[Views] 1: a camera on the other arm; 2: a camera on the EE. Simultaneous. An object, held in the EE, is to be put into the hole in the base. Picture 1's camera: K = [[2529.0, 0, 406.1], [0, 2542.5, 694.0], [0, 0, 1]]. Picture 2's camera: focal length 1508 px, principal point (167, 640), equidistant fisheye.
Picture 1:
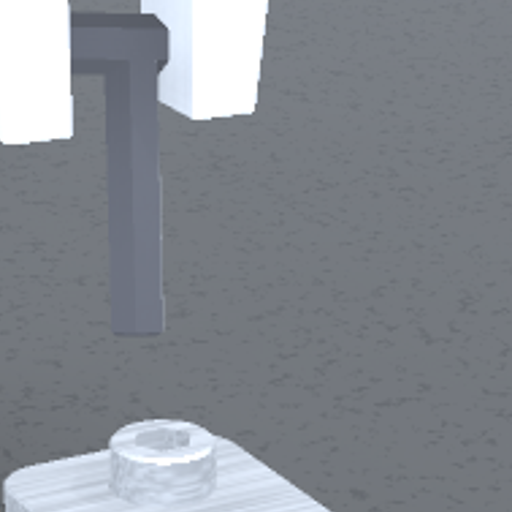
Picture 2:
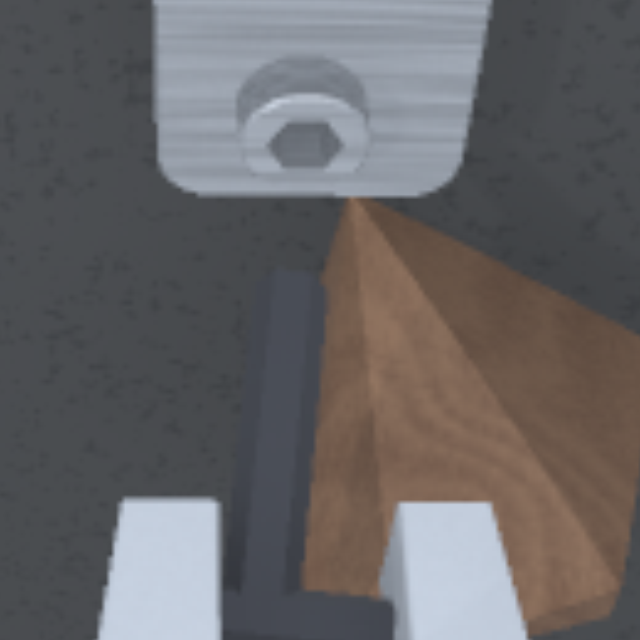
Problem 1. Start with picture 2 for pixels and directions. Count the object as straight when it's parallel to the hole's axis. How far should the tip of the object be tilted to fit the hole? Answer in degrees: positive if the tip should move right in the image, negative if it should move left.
-8°

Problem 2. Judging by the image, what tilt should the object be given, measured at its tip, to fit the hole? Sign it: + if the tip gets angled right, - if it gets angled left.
-8°

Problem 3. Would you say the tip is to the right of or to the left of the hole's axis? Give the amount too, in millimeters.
Left, 2.1 mm

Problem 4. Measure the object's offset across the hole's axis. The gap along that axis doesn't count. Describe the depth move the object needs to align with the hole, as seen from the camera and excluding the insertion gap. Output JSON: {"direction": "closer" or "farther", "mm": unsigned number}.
{"direction": "closer", "mm": 7.7}

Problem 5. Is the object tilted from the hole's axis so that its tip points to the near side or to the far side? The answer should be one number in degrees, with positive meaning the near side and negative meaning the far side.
14

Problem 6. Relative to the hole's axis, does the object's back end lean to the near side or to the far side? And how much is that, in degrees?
Far side, 14°
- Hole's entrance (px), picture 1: (162, 439)
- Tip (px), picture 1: (137, 334)
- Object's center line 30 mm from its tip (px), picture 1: (130, 49)
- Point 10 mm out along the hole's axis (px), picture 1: (162, 351)
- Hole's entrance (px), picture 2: (305, 146)
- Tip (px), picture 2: (291, 283)
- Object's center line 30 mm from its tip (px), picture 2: (258, 616)
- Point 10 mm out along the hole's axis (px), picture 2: (312, 228)
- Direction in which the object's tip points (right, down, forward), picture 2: [0.11, -0.97, 0.23]
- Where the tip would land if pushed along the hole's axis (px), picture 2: (286, 209)
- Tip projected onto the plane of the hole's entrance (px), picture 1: (139, 412)

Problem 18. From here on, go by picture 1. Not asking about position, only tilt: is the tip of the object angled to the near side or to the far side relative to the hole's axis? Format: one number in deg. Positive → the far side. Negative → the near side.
-16

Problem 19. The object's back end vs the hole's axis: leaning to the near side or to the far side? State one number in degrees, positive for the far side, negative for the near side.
16
